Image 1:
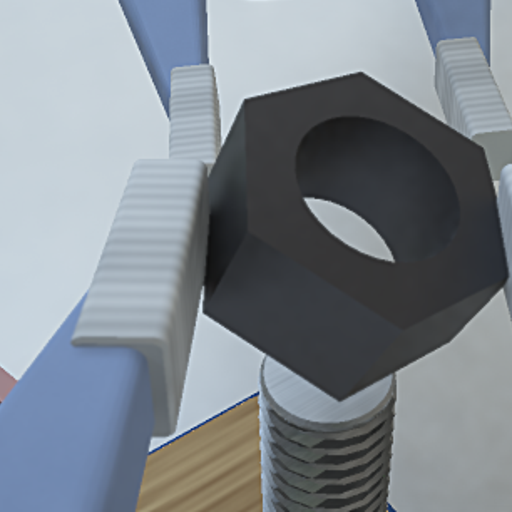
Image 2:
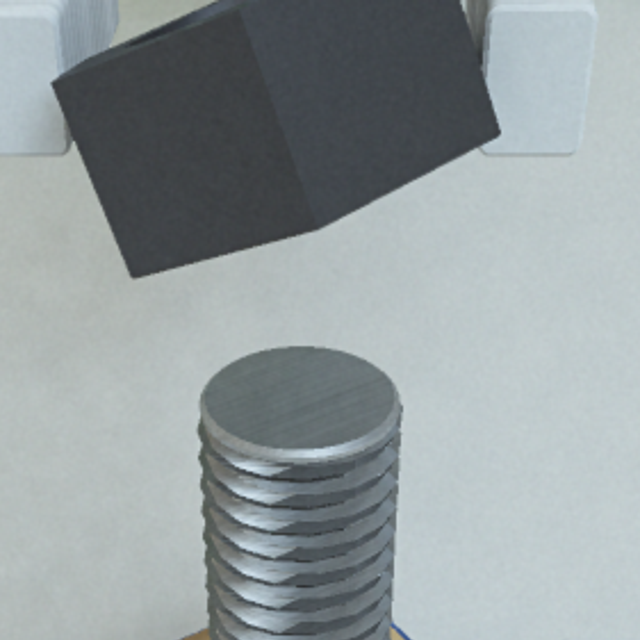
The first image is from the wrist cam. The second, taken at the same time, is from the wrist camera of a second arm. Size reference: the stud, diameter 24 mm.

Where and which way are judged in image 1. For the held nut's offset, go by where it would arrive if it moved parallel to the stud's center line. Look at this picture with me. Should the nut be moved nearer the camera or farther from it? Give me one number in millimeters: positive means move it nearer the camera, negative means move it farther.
-1.4 mm
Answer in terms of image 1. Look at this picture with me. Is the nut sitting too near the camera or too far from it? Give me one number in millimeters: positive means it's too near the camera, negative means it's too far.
+1.4 mm
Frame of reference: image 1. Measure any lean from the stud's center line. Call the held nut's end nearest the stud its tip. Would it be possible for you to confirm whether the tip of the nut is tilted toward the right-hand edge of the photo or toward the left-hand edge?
It is tilted toward the left-hand edge.
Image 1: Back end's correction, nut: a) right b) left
b
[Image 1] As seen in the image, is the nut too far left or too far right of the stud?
Too far left
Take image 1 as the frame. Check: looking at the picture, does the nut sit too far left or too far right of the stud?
Too far left
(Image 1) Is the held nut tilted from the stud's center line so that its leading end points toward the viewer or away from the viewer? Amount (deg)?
Away, 14°
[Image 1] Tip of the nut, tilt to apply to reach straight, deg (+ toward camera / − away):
14°
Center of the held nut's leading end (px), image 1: (325, 264)
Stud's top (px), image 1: (328, 369)
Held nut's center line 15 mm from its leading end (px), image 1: (364, 207)
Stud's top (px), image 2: (299, 395)
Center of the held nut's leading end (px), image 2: (307, 191)
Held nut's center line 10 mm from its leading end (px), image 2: (274, 99)
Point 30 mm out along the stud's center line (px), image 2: (298, 147)
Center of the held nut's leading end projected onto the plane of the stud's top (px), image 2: (307, 389)
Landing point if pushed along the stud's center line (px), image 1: (323, 376)
